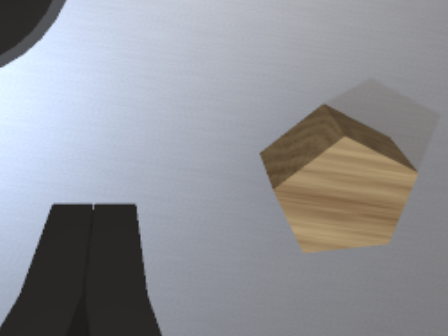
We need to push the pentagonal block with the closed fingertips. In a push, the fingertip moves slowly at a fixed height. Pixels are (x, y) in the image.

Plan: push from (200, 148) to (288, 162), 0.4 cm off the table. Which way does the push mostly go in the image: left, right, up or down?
right

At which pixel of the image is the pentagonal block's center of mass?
(334, 180)

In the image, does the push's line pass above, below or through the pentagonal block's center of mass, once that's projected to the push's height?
Through it

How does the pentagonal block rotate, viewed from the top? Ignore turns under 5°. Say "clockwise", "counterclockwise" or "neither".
neither
